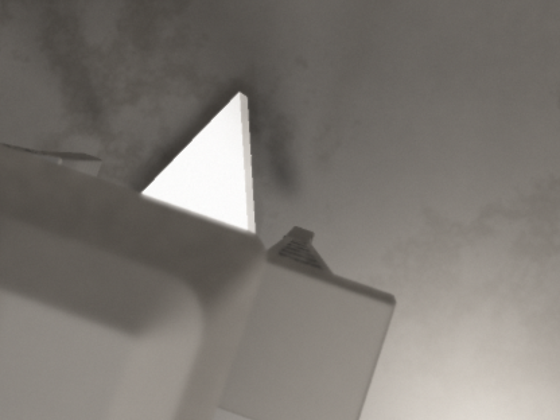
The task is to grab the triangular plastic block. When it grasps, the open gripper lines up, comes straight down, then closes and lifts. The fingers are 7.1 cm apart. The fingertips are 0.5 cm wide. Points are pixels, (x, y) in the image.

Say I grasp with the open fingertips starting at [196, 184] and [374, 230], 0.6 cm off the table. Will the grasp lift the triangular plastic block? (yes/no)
no
